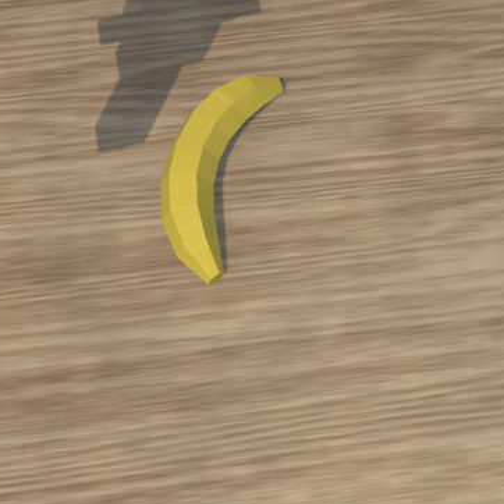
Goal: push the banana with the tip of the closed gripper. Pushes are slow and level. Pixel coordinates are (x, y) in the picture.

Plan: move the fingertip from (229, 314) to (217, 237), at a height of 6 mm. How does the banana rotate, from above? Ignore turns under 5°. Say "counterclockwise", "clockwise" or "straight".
straight
